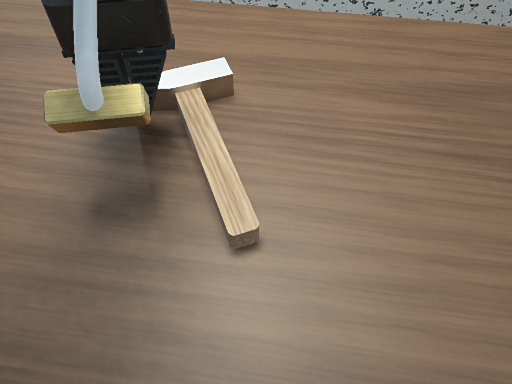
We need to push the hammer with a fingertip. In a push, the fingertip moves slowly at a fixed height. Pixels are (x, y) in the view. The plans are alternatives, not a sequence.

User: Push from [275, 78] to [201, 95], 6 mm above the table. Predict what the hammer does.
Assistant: It slides along with almost no turn.

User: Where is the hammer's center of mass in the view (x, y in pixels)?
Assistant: [190, 92]

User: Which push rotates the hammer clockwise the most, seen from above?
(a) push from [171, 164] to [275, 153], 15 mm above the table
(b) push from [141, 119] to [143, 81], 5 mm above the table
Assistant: (b)
